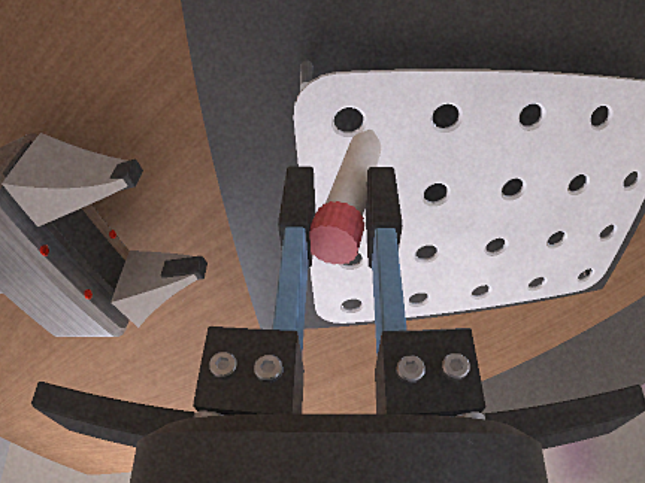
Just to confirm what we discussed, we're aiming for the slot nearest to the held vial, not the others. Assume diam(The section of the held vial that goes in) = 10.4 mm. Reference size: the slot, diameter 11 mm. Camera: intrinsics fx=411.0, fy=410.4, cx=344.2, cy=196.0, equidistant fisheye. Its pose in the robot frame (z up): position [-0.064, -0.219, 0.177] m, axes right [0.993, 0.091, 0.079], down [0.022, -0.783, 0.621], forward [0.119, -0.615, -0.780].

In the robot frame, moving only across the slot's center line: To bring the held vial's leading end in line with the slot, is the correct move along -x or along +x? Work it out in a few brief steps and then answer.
Move right ≈ -6.5 mm, along [0.95, 0.30, 0.00]
Move farther from the camera ≈ -0.5 mm, along [0.30, -0.95, 0.00]
x: -6.5 × 0.95 + -0.5 × 0.3 = -6.3 mm
So: -x
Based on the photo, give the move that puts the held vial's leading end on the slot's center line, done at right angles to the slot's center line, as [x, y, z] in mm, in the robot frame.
[-6.4, -1.5, 0.0]
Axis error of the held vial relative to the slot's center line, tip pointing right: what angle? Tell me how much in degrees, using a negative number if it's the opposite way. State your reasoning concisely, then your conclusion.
Tip at [370, 132]
50 mm back along its center line: [337, 229]
If it were straight, that would be at [396, 233]
The difference has a component of 57.4 px left
At about 4.04 px/mm, that's 57.4 / 4.04 = 14.2 mm
Its back end leans asin(14.2 / 50) = 16° that way, so its tip points right
So: 16
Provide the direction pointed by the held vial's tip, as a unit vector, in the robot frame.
[0.29, 0.02, -0.96]
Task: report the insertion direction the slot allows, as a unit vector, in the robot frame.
[0.00, 0.00, -1.00]
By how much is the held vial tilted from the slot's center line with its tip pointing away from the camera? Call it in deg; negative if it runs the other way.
4
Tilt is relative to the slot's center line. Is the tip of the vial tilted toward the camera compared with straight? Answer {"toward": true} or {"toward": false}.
{"toward": false}
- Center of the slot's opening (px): [349, 122]
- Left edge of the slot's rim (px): [334, 125]
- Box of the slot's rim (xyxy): [334, 108, 363, 134]
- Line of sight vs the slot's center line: 29 deg
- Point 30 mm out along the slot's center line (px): [357, 168]
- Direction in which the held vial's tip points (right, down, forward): [0.21, -0.61, 0.77]
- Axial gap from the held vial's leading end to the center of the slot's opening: 10.0 mm
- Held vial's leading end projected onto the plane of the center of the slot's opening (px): [366, 119]
